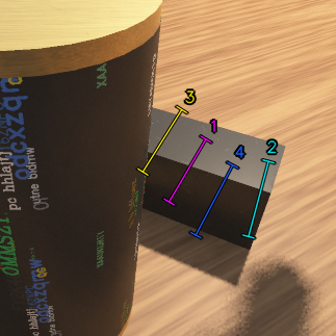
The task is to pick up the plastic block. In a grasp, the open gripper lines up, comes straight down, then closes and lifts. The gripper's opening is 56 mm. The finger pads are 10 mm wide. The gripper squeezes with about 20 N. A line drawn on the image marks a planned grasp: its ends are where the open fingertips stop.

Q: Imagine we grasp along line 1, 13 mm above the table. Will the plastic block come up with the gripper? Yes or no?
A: Yes
